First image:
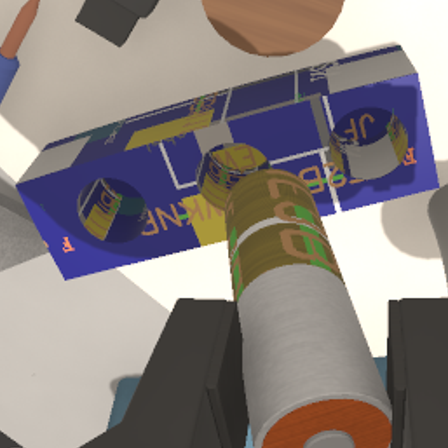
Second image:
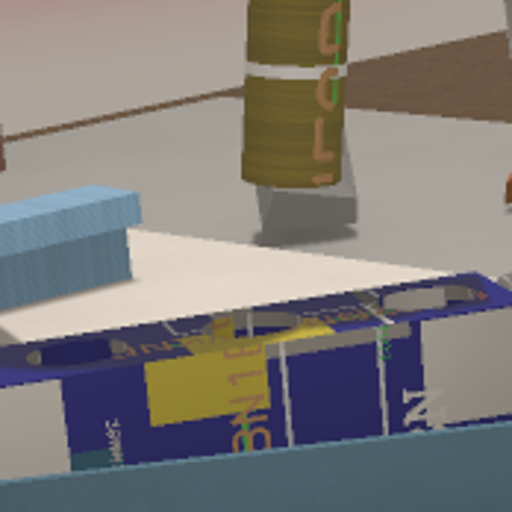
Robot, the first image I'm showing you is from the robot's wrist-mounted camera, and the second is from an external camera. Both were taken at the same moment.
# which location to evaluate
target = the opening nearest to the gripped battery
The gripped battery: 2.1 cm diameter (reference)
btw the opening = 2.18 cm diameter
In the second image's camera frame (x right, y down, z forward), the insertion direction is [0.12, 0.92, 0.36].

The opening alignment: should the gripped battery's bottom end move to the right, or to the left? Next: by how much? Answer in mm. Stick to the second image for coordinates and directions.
10.8 mm left
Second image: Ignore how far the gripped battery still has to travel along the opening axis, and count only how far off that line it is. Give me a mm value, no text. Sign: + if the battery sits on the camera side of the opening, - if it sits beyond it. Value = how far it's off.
-6.0
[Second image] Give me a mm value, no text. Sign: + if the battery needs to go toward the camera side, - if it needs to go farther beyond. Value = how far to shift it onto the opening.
6.0
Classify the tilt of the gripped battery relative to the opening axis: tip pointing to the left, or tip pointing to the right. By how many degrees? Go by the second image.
8° left
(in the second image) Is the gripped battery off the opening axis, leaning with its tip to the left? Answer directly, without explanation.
Yes
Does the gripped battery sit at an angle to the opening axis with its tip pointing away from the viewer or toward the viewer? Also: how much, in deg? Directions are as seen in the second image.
1° toward
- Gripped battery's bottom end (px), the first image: [269, 208]
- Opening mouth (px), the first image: [234, 178]
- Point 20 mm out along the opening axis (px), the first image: [228, 215]
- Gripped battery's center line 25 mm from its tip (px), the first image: [283, 269]
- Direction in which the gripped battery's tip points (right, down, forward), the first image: [-0.24, -0.47, 0.85]
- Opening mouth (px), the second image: [252, 324]
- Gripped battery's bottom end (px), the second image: [290, 180]
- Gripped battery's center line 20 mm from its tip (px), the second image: [295, 83]
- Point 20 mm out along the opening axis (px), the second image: [243, 231]
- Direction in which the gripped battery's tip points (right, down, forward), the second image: [-0.01, 0.93, 0.36]
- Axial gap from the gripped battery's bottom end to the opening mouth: 28.4 mm
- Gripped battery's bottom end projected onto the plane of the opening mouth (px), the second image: [302, 312]
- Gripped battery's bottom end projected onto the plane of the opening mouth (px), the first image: [272, 156]
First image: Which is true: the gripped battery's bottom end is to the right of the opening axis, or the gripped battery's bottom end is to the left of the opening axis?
Right
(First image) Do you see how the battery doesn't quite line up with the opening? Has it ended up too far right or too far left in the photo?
It's ended up too far right.
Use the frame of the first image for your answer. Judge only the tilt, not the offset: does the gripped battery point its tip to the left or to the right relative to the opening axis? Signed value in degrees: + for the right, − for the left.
-7
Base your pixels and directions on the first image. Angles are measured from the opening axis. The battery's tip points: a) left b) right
a
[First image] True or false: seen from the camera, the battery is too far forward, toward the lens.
True
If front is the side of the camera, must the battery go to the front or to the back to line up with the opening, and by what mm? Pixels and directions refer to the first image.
To the back, 7.8 mm.
